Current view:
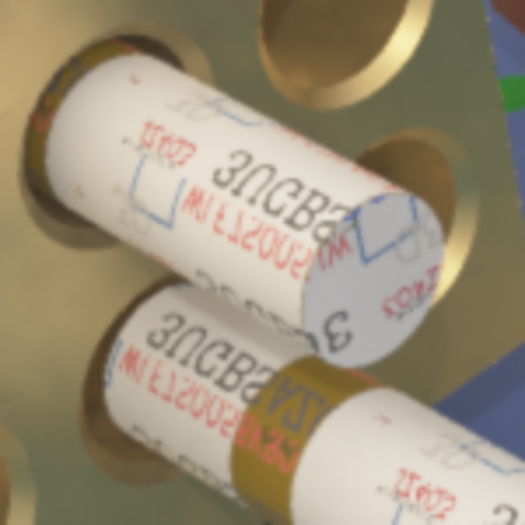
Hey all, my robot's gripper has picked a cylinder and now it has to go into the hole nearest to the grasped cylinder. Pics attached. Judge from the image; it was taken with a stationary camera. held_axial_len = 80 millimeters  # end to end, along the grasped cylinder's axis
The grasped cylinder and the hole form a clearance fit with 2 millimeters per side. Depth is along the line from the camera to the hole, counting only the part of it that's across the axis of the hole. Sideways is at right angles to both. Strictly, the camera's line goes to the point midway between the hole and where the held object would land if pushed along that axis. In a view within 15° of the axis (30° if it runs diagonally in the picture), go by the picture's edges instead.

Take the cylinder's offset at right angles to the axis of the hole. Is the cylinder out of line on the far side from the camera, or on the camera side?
On the camera side, 2.2 mm.
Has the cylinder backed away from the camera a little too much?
No
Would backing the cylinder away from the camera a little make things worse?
No
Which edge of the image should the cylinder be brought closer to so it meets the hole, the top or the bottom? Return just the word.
bottom
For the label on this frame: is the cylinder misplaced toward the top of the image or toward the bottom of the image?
Top
